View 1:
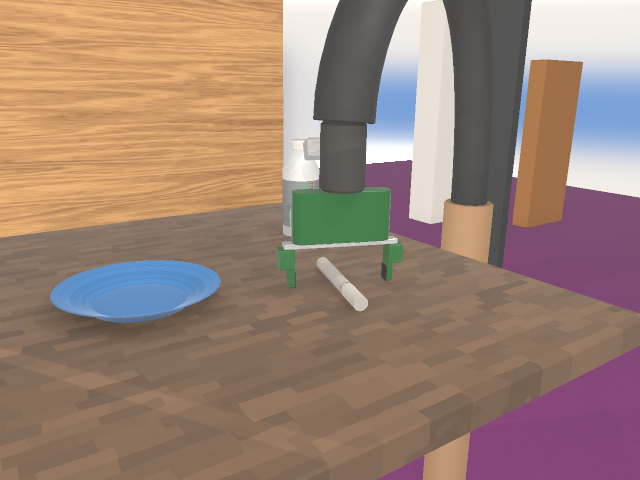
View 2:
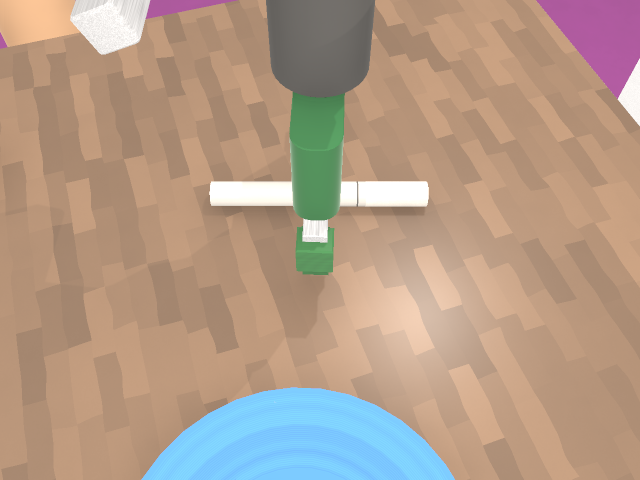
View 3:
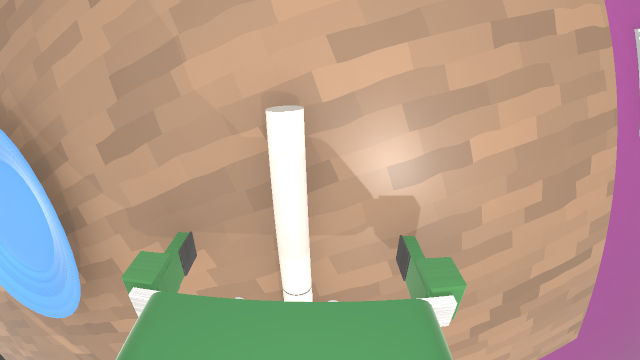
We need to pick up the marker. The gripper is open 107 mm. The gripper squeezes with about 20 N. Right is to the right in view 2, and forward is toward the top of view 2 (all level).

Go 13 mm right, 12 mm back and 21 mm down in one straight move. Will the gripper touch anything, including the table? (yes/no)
yes
